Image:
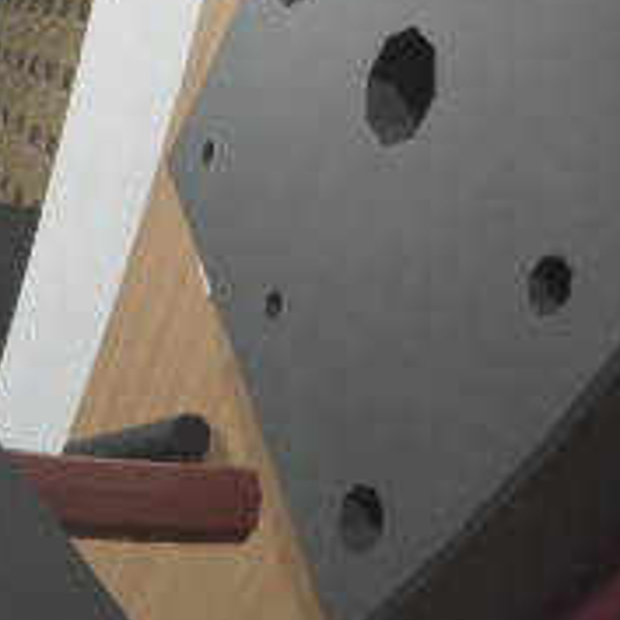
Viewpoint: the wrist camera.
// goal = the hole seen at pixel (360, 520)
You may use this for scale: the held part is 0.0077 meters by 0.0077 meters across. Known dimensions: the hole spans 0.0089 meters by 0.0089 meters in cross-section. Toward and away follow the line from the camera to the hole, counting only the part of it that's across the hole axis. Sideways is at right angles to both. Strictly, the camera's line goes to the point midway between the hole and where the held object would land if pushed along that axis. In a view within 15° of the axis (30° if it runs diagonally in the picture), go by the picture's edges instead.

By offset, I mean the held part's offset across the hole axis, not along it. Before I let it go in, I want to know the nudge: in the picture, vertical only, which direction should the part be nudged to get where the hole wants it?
Down
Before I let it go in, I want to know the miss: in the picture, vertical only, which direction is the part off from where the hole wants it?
Up
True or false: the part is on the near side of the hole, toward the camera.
True
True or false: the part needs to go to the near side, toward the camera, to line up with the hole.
False
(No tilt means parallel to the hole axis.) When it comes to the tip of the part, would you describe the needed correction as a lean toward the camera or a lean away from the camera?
Away
